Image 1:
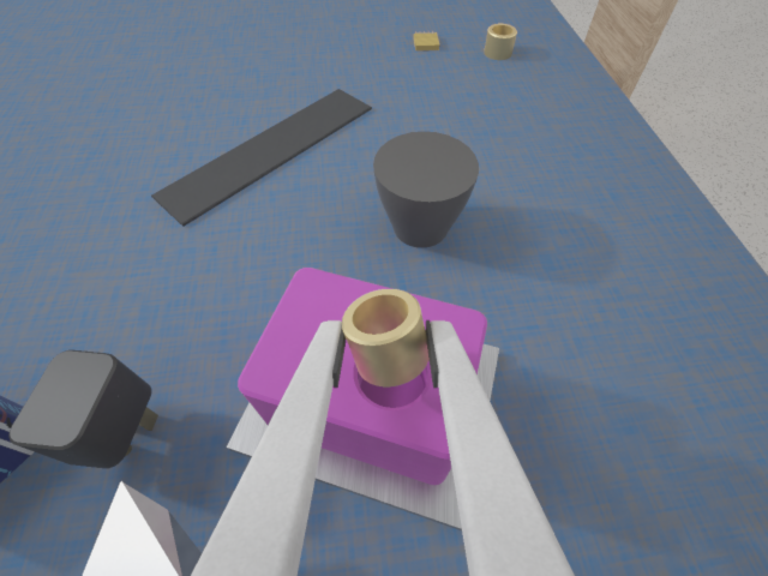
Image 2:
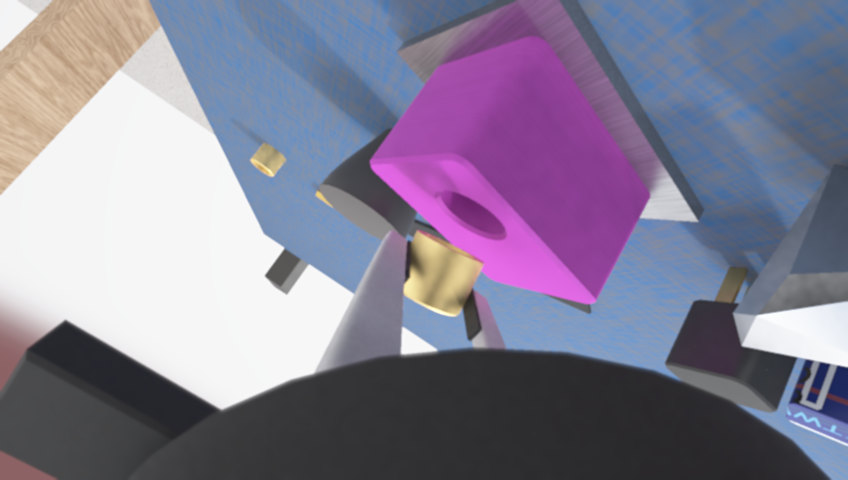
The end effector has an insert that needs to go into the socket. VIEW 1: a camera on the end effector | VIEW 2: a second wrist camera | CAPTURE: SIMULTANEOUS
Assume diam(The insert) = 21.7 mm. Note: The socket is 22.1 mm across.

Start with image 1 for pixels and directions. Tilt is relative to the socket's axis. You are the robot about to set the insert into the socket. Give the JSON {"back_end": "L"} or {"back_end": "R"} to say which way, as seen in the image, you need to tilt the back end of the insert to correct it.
{"back_end": "R"}

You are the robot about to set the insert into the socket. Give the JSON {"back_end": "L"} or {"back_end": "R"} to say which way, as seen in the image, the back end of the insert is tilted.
{"back_end": "L"}

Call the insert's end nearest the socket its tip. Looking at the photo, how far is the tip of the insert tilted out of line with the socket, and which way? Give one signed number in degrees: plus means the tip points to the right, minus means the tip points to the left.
12°

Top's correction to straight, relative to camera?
17° toward the camera.

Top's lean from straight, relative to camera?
17° away from the camera.

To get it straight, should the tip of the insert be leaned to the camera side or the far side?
Lean it 17° to the far side.
